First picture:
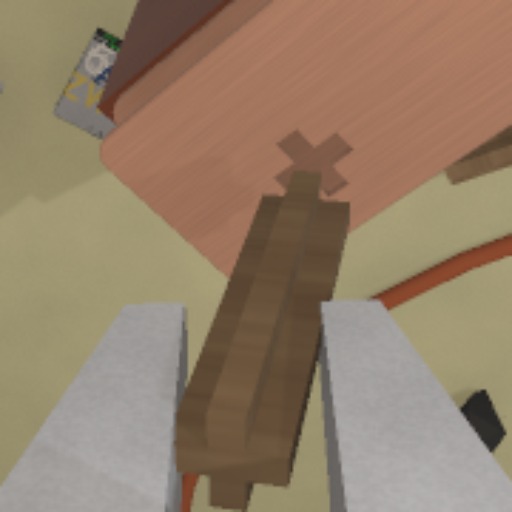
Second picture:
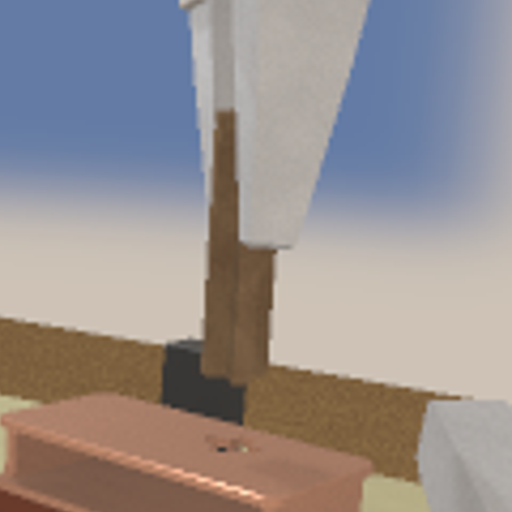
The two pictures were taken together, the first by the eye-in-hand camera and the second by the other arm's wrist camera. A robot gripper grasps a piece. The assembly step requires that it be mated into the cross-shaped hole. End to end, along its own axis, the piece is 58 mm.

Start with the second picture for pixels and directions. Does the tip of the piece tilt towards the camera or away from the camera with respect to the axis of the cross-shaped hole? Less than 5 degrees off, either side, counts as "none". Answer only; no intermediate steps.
away

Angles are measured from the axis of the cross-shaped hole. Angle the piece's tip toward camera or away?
toward

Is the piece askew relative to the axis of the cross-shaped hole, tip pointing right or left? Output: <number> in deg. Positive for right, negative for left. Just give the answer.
1

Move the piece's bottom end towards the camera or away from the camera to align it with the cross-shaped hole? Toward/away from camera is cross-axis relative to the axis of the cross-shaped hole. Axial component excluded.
away

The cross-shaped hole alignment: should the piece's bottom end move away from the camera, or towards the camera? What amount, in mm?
away, 1.5 mm

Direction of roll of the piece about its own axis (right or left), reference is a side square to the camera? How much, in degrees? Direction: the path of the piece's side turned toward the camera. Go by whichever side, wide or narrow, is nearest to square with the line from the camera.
Hard to tell from this view: probably between 6 degrees right and 38 degrees right. A closer look or another angle would help.

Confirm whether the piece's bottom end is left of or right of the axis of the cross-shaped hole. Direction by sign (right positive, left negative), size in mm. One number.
-1.0

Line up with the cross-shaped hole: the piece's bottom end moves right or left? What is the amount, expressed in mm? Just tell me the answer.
right, 1.0 mm

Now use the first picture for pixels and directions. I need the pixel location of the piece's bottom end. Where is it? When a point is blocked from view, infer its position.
(306, 210)

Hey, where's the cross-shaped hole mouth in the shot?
(313, 164)

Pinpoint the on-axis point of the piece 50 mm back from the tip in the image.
(241, 418)

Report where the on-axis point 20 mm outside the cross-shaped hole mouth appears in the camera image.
(312, 229)

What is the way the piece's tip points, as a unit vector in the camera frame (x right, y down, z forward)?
[0.20, -0.51, 0.84]

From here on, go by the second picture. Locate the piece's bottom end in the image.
(233, 372)

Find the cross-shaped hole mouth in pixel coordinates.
(232, 444)

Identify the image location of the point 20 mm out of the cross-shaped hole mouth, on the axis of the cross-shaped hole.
(239, 357)

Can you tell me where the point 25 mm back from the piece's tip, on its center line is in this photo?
(240, 264)

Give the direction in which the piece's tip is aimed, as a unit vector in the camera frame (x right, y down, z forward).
[-0.02, 0.95, 0.32]

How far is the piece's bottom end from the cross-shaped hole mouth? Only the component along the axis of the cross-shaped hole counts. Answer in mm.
16.7 mm

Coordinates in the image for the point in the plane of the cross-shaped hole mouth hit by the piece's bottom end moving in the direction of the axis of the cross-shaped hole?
(227, 445)

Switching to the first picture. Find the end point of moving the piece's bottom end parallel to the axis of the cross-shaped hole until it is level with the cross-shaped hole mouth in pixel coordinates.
(306, 157)
